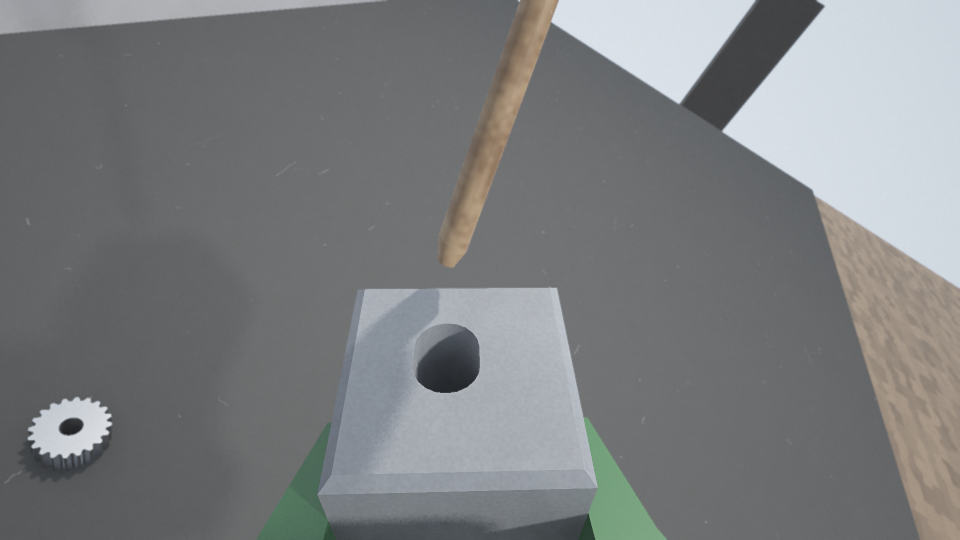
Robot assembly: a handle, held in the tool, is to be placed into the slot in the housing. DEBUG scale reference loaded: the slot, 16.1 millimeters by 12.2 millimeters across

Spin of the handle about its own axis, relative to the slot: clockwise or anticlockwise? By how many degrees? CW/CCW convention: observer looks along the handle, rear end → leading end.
anticlockwise, 5°

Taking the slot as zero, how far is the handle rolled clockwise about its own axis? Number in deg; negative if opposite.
-5

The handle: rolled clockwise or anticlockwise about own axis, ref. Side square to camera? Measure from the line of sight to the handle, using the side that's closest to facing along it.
anticlockwise

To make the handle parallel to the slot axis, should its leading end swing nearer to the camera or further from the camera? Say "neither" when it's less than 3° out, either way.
further

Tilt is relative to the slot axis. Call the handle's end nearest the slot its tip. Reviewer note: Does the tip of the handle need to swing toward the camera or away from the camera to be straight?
The tip needs to swing 22° away from the camera.

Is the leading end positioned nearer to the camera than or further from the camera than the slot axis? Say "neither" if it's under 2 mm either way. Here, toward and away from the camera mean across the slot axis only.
further

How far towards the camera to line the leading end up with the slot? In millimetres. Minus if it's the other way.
+18

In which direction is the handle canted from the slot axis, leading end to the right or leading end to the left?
left
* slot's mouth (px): (446, 356)
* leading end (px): (445, 261)
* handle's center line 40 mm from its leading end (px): (517, 59)
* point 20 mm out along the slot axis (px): (444, 277)
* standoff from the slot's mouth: 7 mm
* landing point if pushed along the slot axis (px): (446, 288)
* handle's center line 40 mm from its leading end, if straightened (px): (439, 60)
